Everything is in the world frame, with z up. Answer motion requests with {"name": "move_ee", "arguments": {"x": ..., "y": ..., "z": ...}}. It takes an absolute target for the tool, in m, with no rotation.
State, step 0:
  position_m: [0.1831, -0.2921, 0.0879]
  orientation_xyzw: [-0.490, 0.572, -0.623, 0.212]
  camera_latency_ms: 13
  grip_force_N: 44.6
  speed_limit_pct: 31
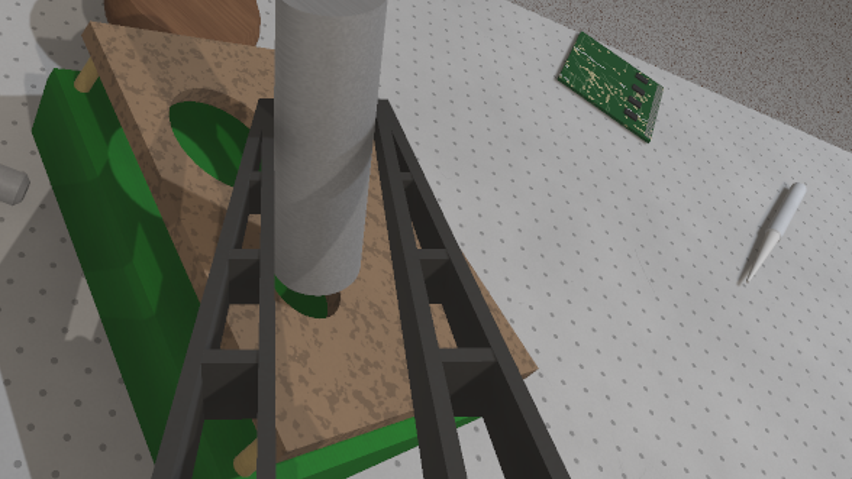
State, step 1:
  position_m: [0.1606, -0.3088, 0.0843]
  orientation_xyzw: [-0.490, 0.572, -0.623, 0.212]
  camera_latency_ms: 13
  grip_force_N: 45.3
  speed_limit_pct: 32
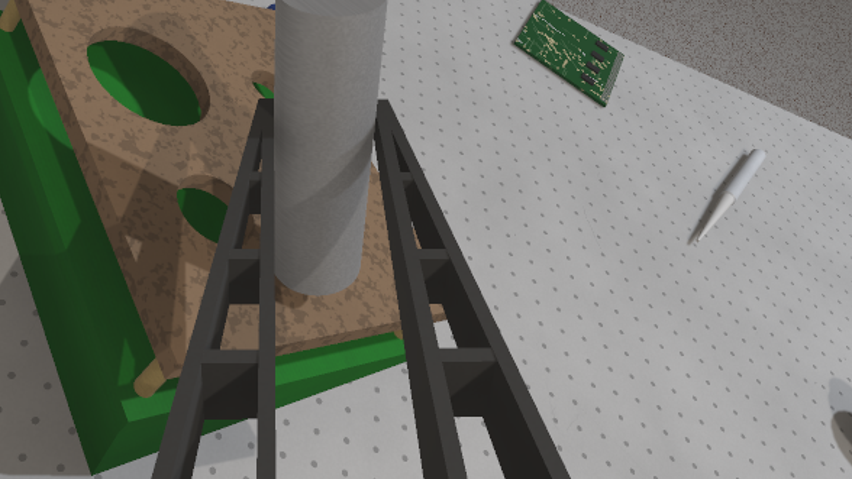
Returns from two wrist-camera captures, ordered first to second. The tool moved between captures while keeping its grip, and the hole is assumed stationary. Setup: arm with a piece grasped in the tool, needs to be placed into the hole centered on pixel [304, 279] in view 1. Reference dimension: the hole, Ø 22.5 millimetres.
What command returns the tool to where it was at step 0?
{"name": "move_ee", "arguments": {"x": 0.1831, "y": -0.2921, "z": 0.0879}}
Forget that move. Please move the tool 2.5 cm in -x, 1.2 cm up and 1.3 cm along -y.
{"name": "move_ee", "arguments": {"x": 0.1356, "y": -0.3218, "z": 0.0963}}
